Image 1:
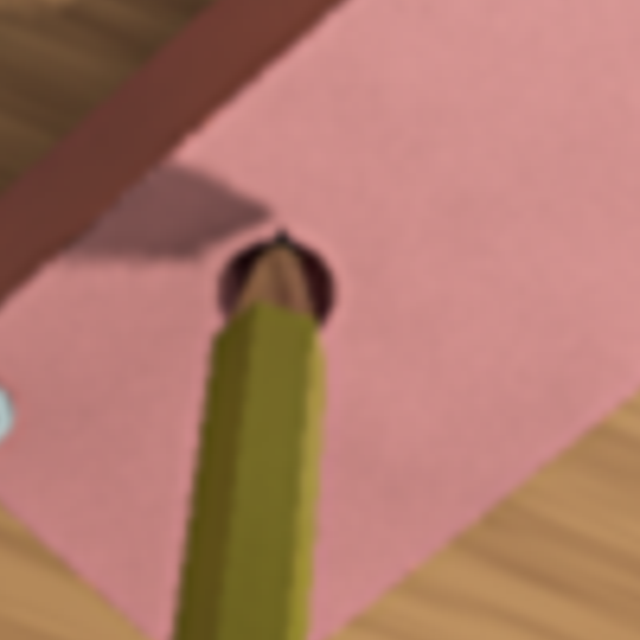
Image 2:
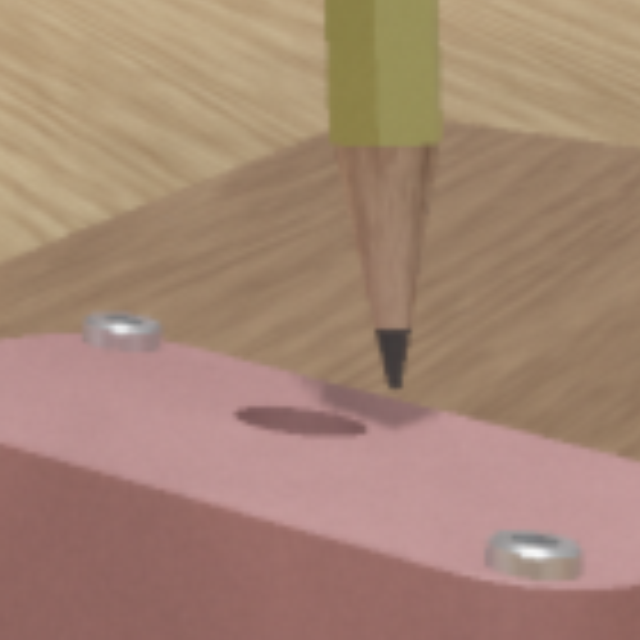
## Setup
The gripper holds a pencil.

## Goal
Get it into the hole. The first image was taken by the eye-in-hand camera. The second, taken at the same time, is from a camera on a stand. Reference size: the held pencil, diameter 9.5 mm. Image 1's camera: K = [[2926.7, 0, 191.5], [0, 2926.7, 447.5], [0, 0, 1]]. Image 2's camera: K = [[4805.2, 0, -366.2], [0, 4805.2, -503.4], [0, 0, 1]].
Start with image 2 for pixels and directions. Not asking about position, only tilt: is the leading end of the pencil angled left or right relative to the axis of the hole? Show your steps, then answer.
Leading end at (394, 388)
20 mm back along its center line: (386, 129)
If it were straight, that would be at (417, 132)
The difference has a component of 31.6 px left
At about 13.08 px/mm, that's 31.6 / 13.08 = 2.4 mm
Its back end leans asin(2.4 / 20) = 7° that way, so its leading end points right
Final answer: Right
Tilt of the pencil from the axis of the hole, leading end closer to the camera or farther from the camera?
Closer
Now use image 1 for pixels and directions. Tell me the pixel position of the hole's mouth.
(276, 293)
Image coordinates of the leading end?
(282, 233)
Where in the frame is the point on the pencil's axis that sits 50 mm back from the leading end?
(245, 583)
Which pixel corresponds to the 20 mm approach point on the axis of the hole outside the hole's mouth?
(281, 395)
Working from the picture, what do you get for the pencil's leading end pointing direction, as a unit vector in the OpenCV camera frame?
[0.08, -0.55, 0.83]
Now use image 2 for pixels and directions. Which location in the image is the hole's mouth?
(300, 421)
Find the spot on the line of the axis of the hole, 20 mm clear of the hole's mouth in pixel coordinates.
(323, 165)
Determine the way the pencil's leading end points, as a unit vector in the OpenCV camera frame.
[0.03, 1.00, -0.05]
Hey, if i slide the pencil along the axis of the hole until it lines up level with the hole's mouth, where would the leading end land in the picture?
(391, 430)
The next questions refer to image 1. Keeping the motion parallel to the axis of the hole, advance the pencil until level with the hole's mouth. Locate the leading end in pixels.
(281, 218)
